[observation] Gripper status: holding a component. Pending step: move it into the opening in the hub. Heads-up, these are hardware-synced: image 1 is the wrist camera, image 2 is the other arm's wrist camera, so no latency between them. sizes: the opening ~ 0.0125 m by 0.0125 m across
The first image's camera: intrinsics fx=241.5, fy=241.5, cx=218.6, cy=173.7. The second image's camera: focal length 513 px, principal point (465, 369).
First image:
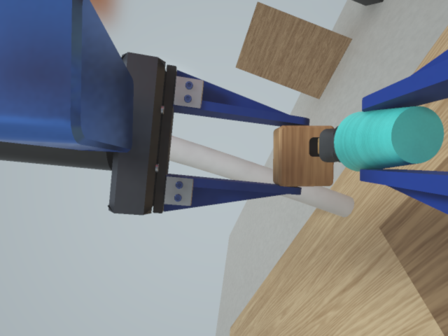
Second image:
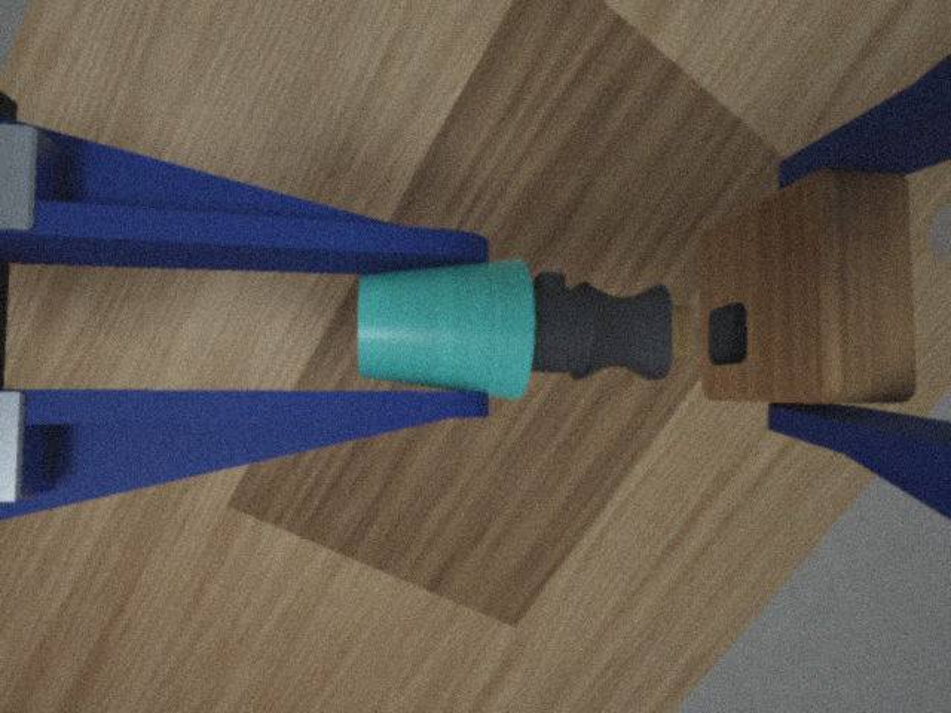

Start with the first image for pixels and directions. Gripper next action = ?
It's lined up and straight, so push it straight in.
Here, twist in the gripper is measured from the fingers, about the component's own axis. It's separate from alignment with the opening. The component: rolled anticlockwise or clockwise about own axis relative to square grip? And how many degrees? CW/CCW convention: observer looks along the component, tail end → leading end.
0°
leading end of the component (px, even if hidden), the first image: (326, 146)
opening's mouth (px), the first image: (318, 147)
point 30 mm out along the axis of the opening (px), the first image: (343, 144)
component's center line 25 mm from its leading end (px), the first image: (349, 143)
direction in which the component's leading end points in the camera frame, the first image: [-0.03, -0.06, 1.00]
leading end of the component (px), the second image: (680, 333)
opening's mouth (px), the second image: (726, 334)
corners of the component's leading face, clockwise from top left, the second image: (667, 313), (694, 305), (695, 356), (668, 359)
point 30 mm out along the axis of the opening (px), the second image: (593, 331)
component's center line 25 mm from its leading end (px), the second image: (567, 331)
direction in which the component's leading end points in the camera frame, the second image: [0.99, 0.01, 0.14]
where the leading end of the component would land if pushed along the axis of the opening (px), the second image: (726, 334)
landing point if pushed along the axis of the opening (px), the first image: (318, 147)
